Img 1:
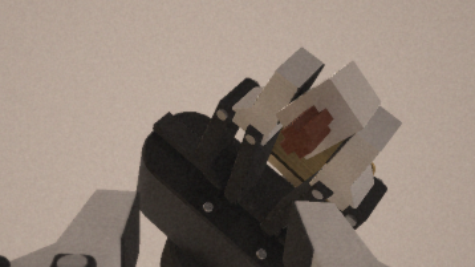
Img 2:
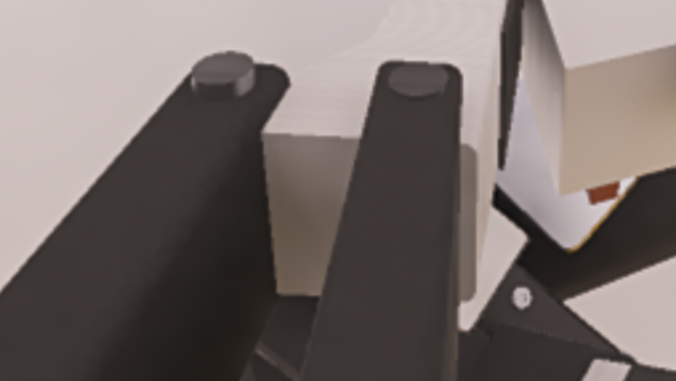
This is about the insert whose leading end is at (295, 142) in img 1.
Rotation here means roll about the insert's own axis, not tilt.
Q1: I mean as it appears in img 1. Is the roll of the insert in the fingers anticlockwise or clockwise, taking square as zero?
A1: Clockwise
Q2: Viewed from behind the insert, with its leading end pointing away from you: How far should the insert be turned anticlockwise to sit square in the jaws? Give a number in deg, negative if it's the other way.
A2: -19
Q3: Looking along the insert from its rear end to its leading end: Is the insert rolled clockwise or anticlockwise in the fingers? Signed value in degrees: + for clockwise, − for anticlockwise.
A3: -19
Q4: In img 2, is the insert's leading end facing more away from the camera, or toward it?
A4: Away
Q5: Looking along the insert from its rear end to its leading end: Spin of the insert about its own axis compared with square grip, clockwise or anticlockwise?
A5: Anticlockwise
